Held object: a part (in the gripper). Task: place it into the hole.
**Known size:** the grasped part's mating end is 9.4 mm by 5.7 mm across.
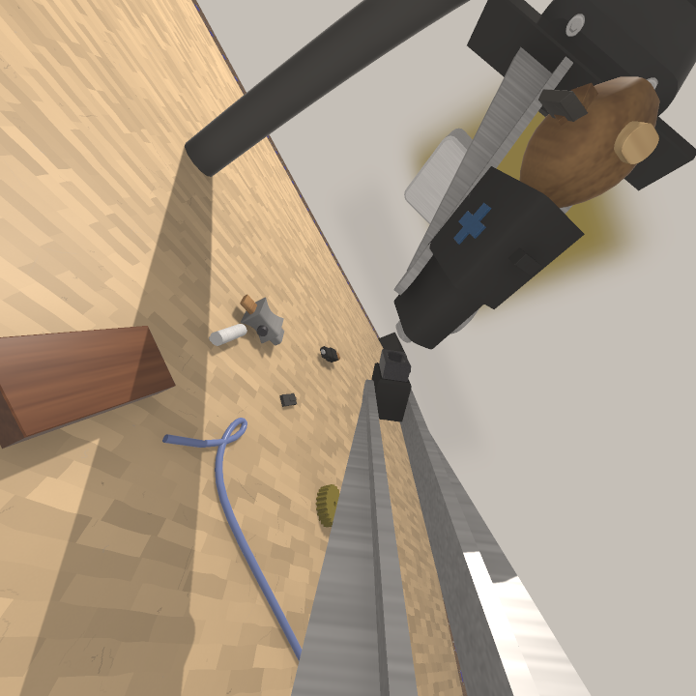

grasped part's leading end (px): (402, 333)
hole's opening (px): (395, 356)
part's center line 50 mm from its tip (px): (535, 196)
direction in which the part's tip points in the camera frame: [-0.50, 0.62, 0.61]
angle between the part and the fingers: 47.3°
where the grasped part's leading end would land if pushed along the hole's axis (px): (396, 359)
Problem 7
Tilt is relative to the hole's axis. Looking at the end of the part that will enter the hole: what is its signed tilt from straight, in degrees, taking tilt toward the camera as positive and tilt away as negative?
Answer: -14.9°
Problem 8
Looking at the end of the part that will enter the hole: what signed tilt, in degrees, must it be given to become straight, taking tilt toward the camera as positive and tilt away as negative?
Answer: 14.9°
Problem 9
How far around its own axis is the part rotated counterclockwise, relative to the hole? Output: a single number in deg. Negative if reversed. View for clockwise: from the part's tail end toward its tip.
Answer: 14.5
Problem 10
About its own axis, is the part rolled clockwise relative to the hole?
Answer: no
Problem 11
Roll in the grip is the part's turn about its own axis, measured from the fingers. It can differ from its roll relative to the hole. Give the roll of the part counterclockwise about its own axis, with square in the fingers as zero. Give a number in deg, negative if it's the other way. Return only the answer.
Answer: 28.4
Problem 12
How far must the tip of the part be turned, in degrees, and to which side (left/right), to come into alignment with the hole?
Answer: 27.2 degrees, right
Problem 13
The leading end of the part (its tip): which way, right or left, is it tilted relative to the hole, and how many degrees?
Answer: Left, 27.2°
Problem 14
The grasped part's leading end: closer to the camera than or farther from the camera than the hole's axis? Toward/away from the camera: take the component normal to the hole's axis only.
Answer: closer
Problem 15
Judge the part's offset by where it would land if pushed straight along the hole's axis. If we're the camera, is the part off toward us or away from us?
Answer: toward us
